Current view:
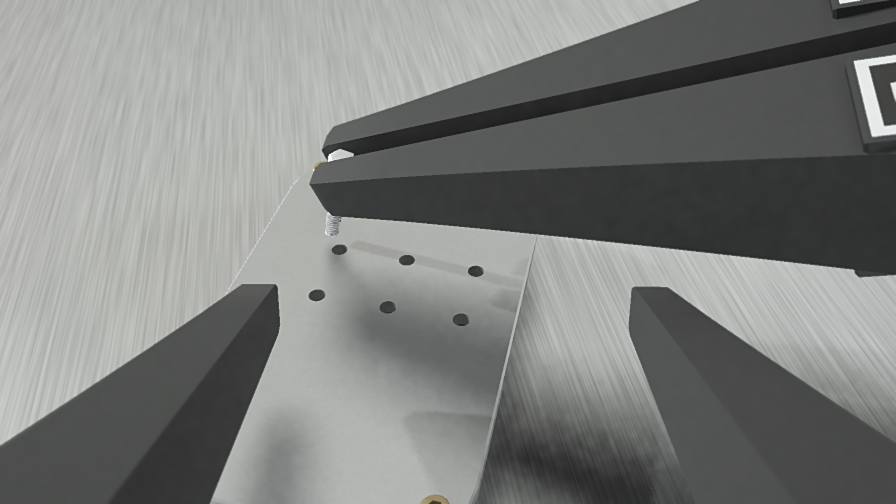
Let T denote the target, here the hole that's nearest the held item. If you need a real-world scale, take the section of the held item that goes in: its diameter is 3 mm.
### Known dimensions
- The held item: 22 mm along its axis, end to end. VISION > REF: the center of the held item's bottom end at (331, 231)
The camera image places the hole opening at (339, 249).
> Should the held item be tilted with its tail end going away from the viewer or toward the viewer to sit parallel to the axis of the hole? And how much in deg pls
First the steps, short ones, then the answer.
If it were straight, the held item would be seen about 50° from end-on
It's seen about 38° from end-on
Its tail end leans 50 - 38 = 12° toward the viewer, so its tip points away from the viewer
Answer: away, 12 deg
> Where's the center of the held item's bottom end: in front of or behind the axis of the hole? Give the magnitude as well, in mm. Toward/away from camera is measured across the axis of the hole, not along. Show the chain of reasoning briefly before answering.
Tip at (331, 231), hole at (339, 249)
Gap along the axis ≈ 2.3 mm
Pushed straight in, it lands at (332, 240)
Its miss has a component of 10.2 px away from the viewer
Scale that way ≈ 3.17 px/mm
Offset = 10.2 / 3.17 = 3.2 mm
Answer: behind, 3.2 mm
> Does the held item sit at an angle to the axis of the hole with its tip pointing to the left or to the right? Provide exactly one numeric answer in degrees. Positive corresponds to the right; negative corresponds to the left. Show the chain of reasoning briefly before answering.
Tip at (331, 231)
20 mm back along its center line: (341, 166)
If it were straight, that would be at (321, 152)
The difference has a component of 17.7 px to the right
At about 5.33 px/mm, that's 17.7 / 5.33 = 3.3 mm
Its tail end leans asin(3.3 / 20) = 9° that way, so its tip points to the left
Answer: -9
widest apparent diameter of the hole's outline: 16 px
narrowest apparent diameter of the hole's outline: 10 px
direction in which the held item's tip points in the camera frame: [-0.20, 0.59, 0.78]
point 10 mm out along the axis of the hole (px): (335, 212)
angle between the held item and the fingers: 60 deg
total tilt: 16 deg
